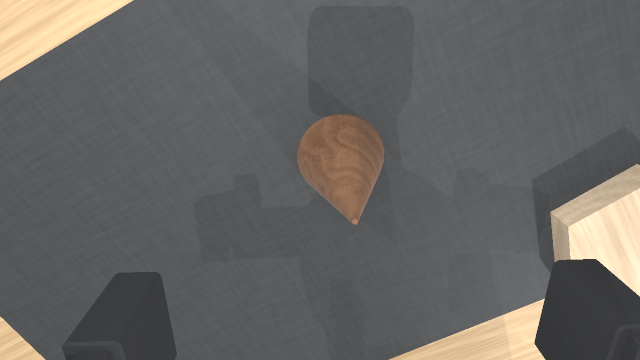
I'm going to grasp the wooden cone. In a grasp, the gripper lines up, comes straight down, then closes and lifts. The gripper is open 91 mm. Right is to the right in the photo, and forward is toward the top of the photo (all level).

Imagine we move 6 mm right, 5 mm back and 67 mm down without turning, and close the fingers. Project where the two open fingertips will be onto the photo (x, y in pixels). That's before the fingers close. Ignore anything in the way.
(241, 210) and (467, 204)

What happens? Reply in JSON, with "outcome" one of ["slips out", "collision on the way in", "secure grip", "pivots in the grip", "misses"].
{"outcome": "secure grip"}

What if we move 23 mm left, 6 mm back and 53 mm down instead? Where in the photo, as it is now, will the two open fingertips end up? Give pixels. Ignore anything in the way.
(153, 229) and (400, 222)
